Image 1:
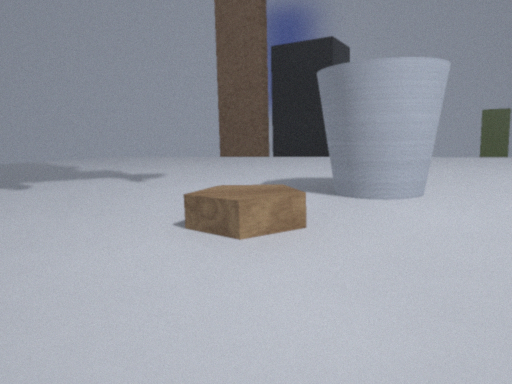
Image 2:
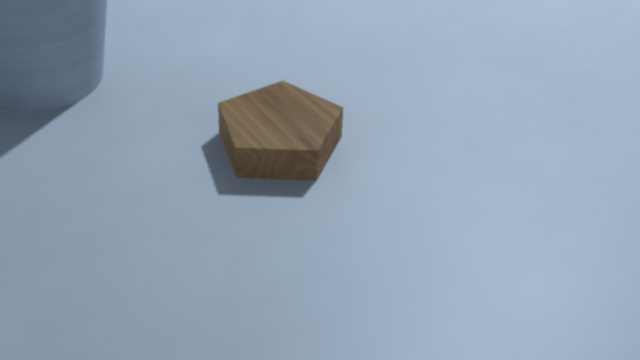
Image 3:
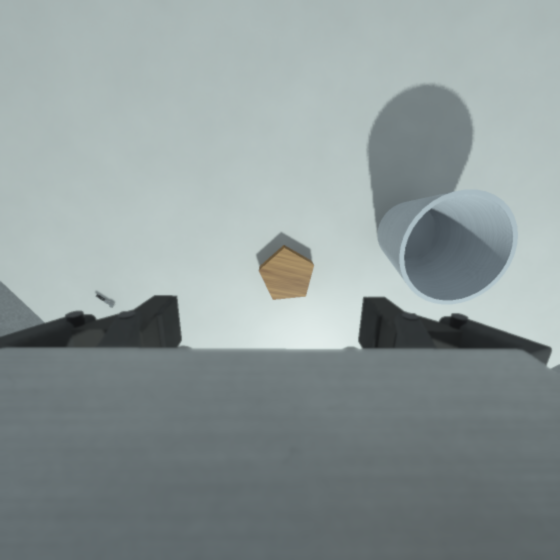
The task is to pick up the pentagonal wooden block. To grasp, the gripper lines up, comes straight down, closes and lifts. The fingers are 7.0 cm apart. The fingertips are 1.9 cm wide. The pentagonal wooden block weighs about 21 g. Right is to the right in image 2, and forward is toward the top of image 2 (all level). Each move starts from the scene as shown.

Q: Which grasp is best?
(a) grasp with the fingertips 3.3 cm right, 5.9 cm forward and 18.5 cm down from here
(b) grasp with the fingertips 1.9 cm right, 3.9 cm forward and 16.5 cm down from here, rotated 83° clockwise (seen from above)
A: (a)

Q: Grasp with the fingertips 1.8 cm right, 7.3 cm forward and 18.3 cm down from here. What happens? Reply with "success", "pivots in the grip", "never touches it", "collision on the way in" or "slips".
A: collision on the way in

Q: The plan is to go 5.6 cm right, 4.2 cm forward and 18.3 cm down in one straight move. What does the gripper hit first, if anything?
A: The pentagonal wooden block

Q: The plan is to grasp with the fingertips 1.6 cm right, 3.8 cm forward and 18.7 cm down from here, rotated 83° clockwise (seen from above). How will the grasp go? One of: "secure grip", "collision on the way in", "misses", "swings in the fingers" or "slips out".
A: secure grip

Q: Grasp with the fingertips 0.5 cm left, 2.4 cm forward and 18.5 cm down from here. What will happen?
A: It slips out as the fingers close.

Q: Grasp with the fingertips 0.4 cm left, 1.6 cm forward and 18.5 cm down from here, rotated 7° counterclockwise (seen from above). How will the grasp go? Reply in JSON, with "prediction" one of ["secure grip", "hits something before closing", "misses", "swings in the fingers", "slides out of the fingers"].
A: {"prediction": "slides out of the fingers"}

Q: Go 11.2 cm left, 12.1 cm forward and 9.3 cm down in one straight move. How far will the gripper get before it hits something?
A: All the way

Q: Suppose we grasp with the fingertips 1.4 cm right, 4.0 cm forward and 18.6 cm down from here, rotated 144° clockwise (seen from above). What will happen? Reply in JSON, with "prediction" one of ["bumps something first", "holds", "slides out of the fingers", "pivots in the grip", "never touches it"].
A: {"prediction": "holds"}

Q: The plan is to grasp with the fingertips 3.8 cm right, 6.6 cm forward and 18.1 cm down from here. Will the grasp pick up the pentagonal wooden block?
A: No.

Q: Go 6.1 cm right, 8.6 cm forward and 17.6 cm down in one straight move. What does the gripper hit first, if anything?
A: Nothing

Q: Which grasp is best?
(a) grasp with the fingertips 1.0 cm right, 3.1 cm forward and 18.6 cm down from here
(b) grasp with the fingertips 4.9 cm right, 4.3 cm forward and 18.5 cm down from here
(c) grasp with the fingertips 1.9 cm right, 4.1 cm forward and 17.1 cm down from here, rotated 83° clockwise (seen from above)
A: (a)

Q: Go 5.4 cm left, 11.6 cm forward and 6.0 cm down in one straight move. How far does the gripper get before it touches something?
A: All the way
